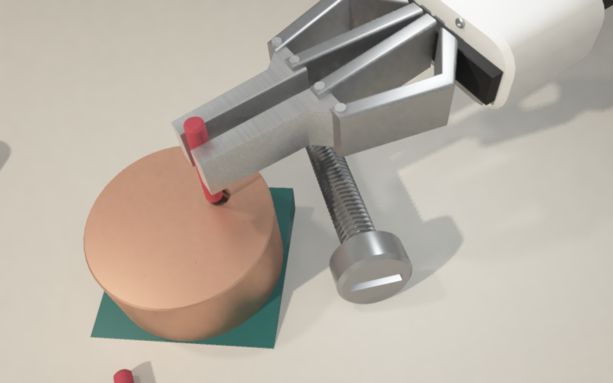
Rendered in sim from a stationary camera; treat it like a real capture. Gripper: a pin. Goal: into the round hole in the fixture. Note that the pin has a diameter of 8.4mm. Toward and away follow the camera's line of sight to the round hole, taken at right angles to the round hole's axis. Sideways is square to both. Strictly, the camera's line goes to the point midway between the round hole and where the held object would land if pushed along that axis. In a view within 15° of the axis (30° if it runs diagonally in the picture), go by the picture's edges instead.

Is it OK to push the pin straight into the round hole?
No. Swing the pin's rear end 3° to the left and 5° further from the camera, pivoting on its tip. Move the pin 2.2 mm to the right. Then slide it straight in.
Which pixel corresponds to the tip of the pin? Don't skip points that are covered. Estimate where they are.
[214, 195]
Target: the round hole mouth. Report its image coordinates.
[219, 195]
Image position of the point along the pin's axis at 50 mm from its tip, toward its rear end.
[196, 134]
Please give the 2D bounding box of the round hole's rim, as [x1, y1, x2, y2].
[209, 187, 228, 204]
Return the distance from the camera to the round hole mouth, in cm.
27.3 cm
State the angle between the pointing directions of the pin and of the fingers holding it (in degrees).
88°
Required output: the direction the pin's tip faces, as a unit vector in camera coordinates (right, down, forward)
[0.00, 0.49, 0.87]
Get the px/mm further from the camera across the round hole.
1.7
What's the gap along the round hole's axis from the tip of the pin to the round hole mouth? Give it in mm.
1.8 mm
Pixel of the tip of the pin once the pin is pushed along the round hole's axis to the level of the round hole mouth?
[214, 197]
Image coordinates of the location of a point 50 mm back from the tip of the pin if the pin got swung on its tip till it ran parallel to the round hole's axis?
[187, 128]
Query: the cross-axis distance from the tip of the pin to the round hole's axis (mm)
2.2 mm
